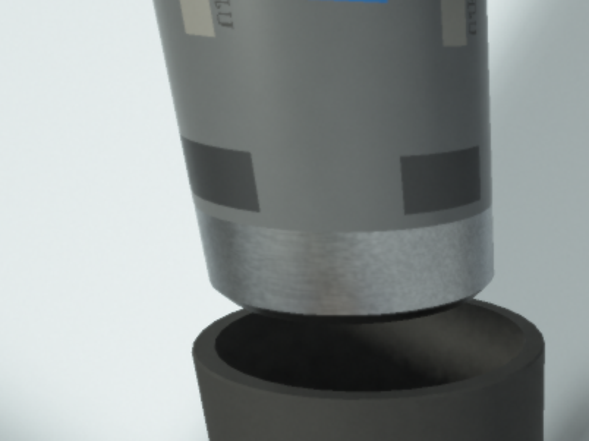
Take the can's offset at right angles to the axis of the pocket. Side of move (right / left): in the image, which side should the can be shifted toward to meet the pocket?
Right
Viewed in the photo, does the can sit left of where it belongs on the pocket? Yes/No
Yes
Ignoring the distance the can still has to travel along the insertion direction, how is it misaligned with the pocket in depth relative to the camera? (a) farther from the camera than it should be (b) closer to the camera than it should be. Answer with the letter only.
b
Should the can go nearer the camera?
No
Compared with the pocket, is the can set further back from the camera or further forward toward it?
Further forward
